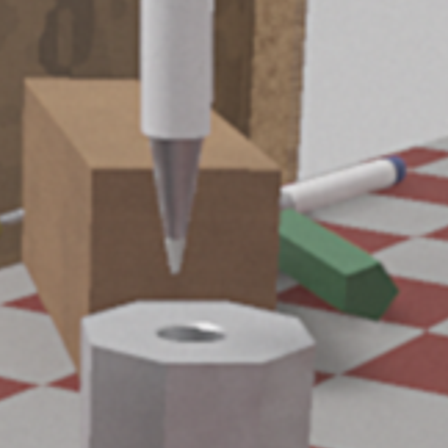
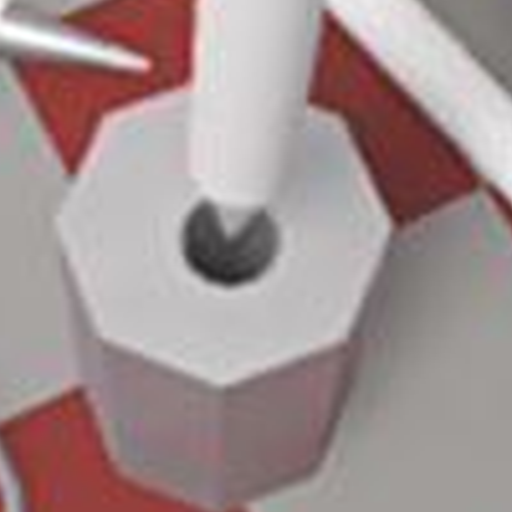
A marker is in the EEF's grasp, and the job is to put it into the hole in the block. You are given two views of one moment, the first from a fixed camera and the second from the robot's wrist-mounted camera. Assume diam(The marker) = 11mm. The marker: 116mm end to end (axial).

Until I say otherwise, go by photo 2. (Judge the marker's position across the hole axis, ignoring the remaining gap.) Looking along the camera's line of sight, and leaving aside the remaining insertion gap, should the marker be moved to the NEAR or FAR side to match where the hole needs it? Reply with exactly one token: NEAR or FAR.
FAR
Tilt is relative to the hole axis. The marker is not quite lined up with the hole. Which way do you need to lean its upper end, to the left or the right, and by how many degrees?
To the left, 1.7°
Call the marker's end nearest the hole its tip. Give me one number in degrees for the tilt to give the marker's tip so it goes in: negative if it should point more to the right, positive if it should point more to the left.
-1.7°
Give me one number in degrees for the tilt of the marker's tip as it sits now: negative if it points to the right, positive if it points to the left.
+1.7°
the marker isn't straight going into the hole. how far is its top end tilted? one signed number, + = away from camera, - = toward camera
-2.5°
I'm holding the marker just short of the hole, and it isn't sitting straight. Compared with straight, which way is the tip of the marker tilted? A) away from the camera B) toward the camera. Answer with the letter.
A
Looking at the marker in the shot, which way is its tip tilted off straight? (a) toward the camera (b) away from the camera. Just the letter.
b
